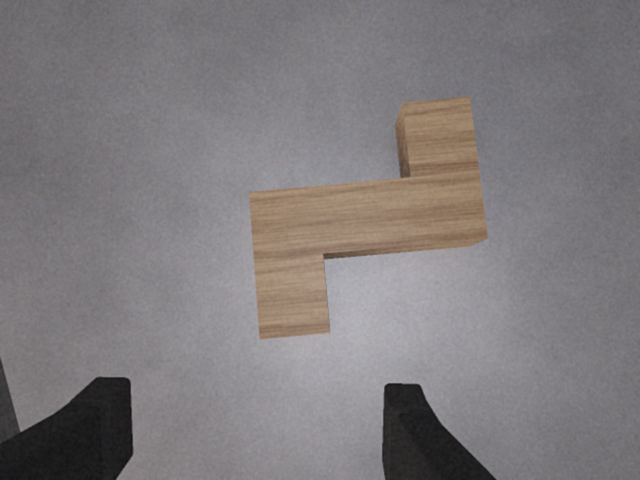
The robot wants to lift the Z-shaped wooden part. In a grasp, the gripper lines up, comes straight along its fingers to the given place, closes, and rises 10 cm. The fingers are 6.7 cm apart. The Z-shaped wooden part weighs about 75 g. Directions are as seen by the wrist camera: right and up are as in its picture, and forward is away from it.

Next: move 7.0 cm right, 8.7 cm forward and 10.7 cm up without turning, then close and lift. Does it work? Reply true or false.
true

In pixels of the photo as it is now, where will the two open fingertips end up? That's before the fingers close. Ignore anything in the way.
[366, 101] and [523, 102]

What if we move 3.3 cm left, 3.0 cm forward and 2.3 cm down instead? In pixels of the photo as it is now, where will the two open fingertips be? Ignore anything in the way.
[64, 456] and [270, 462]
